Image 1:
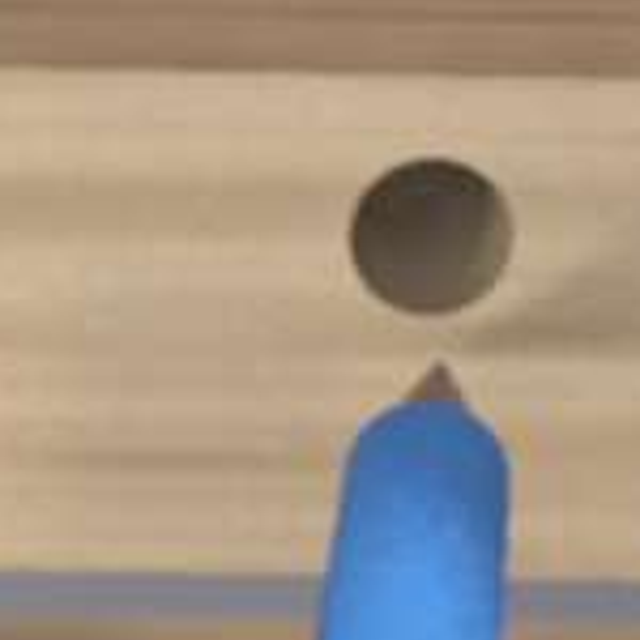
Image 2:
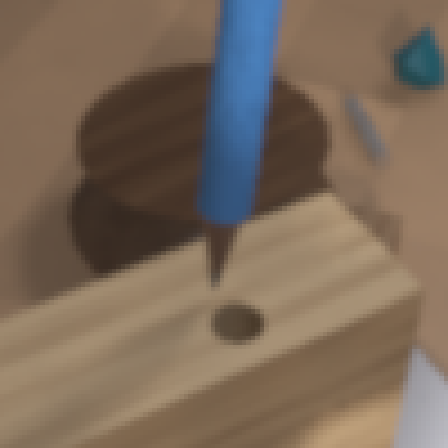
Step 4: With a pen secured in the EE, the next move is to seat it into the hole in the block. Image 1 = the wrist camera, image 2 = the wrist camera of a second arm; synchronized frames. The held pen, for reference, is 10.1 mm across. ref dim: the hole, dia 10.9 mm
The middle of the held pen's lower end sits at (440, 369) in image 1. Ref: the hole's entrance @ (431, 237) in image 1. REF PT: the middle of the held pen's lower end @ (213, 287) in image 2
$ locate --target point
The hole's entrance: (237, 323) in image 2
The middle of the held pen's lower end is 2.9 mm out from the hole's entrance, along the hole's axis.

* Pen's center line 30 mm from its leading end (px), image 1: (419, 545)
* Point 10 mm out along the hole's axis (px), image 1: (446, 281)
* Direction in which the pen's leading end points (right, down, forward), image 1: [0.13, -0.25, 0.96]
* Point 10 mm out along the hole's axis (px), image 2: (238, 287)
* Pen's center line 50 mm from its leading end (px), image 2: (243, 62)
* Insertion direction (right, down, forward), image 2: [0.03, 0.68, 0.73]
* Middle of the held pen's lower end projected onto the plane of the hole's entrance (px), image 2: (213, 297)
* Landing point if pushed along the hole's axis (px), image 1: (435, 356)

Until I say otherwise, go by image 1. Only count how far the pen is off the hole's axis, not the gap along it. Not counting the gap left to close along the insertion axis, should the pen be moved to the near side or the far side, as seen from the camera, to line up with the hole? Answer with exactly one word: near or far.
near

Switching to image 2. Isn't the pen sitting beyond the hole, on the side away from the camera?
Yes
